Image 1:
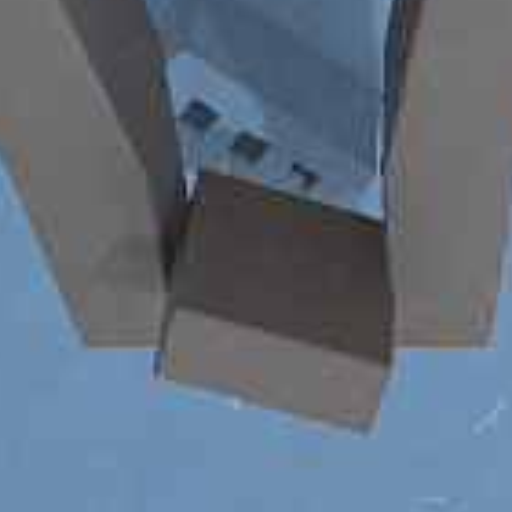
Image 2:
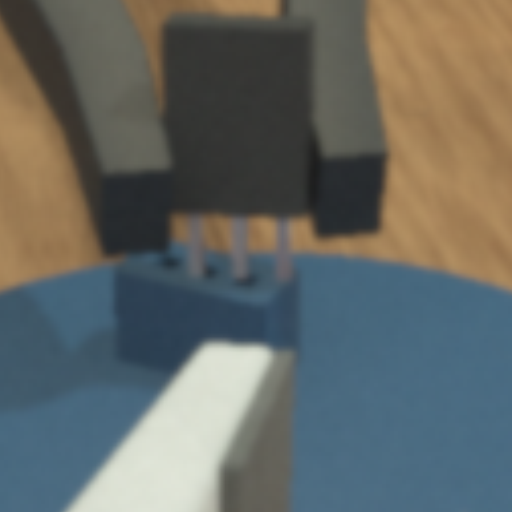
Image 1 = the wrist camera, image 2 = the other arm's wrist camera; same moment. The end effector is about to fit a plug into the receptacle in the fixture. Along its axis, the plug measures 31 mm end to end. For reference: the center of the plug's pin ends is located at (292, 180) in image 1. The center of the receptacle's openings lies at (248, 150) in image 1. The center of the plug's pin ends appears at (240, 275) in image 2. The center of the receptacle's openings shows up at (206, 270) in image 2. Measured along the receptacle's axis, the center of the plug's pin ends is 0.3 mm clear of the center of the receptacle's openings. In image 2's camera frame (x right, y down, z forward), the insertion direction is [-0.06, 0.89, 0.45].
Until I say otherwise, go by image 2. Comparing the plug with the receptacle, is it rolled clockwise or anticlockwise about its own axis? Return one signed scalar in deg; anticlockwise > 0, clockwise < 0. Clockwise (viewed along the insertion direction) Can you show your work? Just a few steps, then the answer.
Across its tip, its midline runs from (190, 273) to (290, 277)
Matched to the receptacle, that would run from (196, 268) to (285, 283)
So it's rolled about 19° anticlockwise
=> +19
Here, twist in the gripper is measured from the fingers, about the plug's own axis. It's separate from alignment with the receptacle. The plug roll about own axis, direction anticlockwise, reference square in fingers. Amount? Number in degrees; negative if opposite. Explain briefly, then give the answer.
Across its tip, its midline runs from (190, 273) to (290, 277)
Square in the fingers, that would run from (190, 279) to (290, 272)
So it's rolled about 19° clockwise
=> -19
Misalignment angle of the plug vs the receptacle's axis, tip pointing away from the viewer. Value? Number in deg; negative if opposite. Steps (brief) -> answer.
Tip at (240, 275)
30 mm back along its center line: (238, 25)
If it were straight, that would be at (236, 38)
The difference has a component of 15.8 px away from the viewer
At about 3.36 px/mm, that's 15.8 / 3.36 = 4.7 mm
Its tail end leans asin(4.7 / 30) = 9° that way, so its tip points toward the viewer
=> -9
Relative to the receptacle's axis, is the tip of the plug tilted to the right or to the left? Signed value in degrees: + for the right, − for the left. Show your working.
Tip at (240, 275)
30 mm back along its center line: (238, 25)
If it were straight, that would be at (236, 38)
The difference has a component of 2.3 px to the right
At about 9.08 px/mm, that's 2.3 / 9.08 = 0.3 mm
Its tail end leans asin(0.3 / 30) = 1° that way, so its tip points to the left
=> -1
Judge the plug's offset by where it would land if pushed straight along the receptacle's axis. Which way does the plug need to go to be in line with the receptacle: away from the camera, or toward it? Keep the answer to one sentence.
It needs to go away from the camera.
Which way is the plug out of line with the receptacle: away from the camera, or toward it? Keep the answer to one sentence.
It is out of line toward the camera.
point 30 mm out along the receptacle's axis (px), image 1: (212, 387)
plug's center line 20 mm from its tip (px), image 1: (280, 299)
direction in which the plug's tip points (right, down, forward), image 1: [-0.02, -0.48, 0.88]
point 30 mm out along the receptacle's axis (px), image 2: (200, 33)
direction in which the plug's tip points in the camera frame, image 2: [-0.04, 0.95, 0.30]
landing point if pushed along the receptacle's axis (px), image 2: (240, 278)
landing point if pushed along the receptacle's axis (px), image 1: (292, 178)
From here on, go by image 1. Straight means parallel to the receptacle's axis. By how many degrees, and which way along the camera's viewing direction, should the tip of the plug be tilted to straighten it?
9° toward the camera
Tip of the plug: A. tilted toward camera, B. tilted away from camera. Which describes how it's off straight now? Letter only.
B
